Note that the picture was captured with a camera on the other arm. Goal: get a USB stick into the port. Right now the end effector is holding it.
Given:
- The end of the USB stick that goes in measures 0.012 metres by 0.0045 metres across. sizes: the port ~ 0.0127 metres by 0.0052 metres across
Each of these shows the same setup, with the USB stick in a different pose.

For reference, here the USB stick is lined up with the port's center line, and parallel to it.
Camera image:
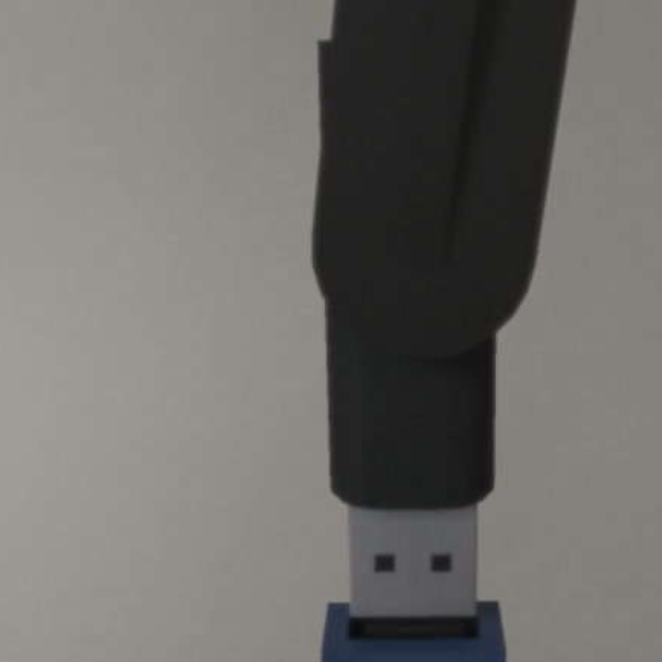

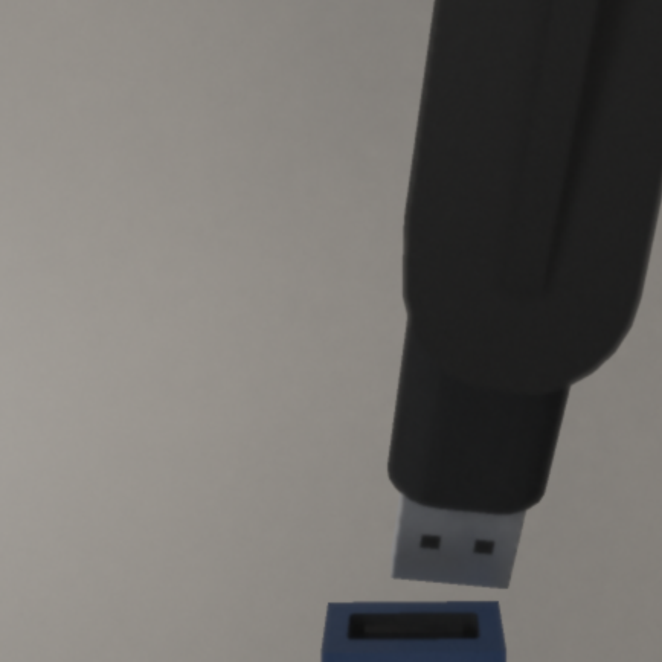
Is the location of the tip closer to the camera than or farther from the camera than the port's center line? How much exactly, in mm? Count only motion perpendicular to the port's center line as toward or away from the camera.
Farther, 6.9 mm
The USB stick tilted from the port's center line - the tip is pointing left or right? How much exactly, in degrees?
Left, 7°
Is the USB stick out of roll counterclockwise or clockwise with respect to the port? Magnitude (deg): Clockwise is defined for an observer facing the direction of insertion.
0°
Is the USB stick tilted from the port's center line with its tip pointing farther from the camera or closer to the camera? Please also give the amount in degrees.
Farther, 19°
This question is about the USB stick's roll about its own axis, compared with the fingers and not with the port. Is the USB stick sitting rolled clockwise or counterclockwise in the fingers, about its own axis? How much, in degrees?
Counterclockwise, 1°
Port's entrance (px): [413, 625]
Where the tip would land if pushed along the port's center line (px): [449, 592]

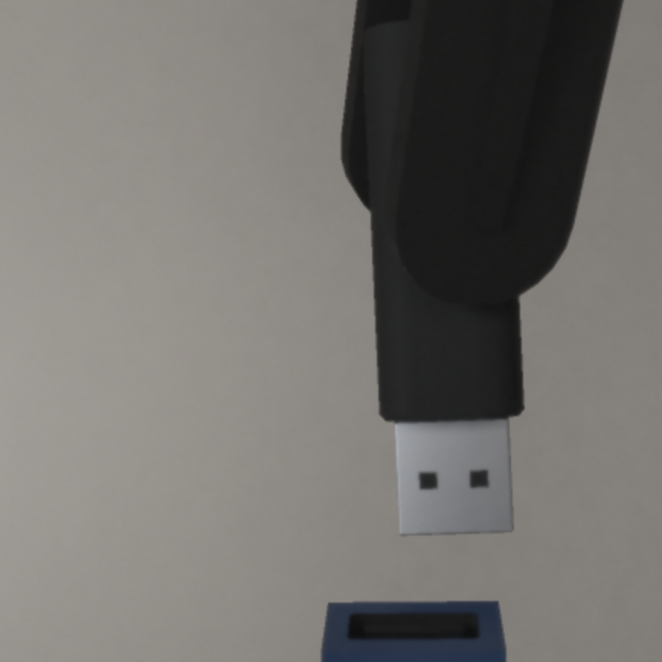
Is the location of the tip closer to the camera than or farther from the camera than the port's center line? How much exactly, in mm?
Farther, 11.7 mm
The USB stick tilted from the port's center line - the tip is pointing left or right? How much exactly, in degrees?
Right, 2°
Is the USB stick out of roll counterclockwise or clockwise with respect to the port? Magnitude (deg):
Clockwise, 4°
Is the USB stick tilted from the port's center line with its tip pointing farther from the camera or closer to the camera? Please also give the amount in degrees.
Closer, 15°
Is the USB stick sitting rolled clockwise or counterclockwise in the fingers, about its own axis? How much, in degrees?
Clockwise, 19°
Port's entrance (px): [413, 625]
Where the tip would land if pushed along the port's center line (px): [456, 570]

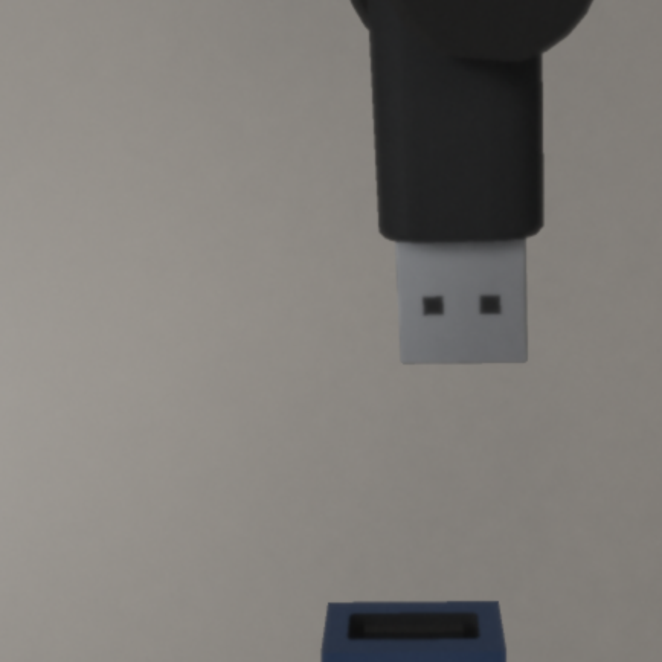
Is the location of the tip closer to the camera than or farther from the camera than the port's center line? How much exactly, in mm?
Farther, 5.7 mm
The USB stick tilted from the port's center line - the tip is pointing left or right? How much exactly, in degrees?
Right, 2°
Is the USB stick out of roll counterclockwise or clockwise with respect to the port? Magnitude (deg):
Clockwise, 6°
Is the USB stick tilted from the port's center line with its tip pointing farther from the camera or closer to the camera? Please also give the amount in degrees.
0°
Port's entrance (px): [413, 625]
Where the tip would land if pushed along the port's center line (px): [463, 597]

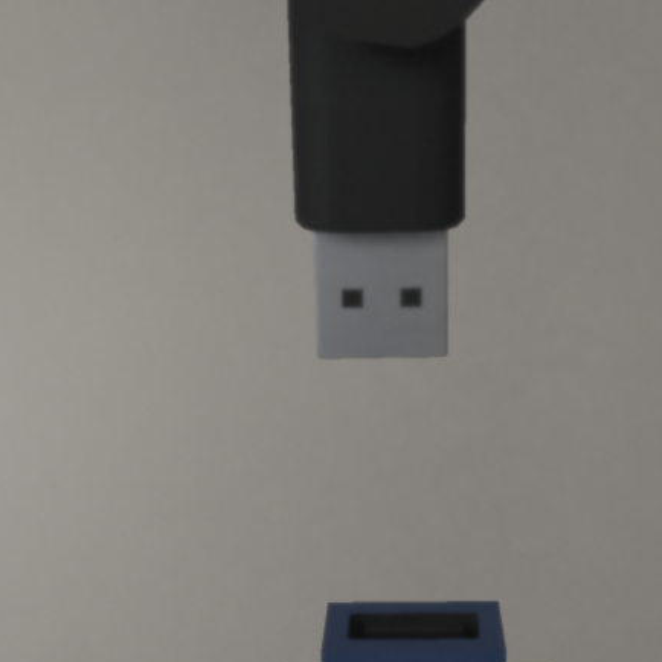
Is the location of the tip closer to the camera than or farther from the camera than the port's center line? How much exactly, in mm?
Farther, 3.1 mm
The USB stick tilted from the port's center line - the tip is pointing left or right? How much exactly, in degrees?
0°
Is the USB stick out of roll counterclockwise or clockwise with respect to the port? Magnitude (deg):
Counterclockwise, 2°
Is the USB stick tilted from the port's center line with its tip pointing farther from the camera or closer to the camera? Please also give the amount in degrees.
0°
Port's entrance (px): [413, 625]
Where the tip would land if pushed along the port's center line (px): [386, 610]

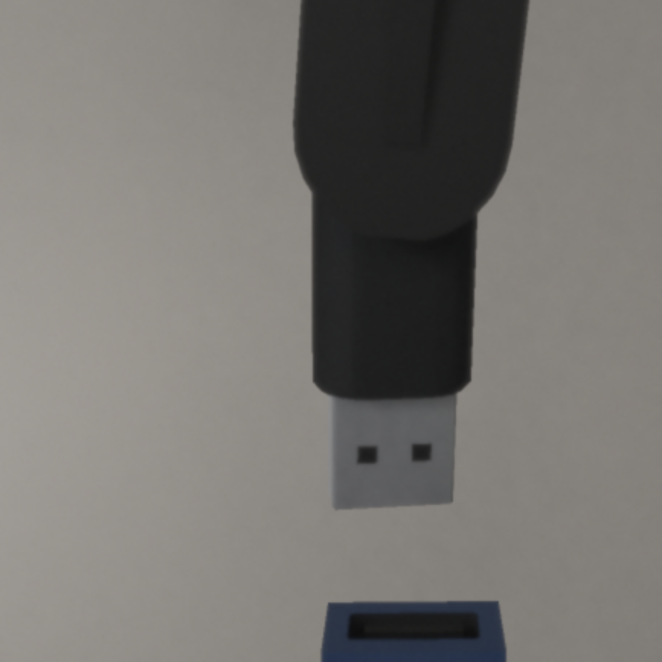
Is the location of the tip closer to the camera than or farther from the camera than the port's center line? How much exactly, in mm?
Farther, 6.0 mm
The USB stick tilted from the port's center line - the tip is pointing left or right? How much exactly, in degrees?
Left, 2°
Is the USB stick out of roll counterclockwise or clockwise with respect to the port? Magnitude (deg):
Counterclockwise, 10°
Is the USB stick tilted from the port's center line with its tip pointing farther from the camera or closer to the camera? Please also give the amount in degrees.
Farther, 1°
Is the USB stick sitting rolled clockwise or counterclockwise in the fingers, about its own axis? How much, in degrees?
Counterclockwise, 10°
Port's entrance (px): [413, 625]
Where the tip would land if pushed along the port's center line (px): [391, 596]

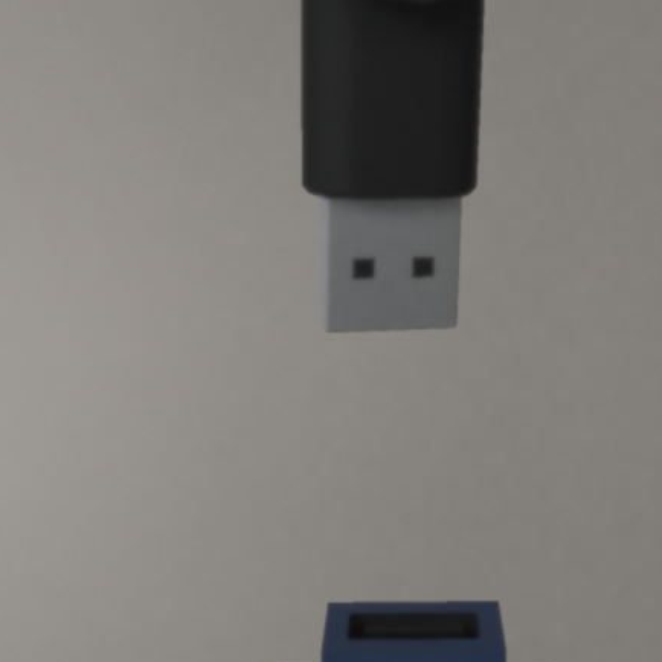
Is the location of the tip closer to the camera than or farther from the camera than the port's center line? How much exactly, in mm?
Farther, 0.1 mm
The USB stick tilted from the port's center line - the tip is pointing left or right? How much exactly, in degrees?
Left, 2°
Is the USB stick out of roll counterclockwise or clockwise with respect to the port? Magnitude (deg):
Counterclockwise, 13°
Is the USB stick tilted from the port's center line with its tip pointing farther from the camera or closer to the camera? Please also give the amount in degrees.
Farther, 1°
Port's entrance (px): [413, 625]
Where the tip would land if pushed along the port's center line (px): [391, 625]
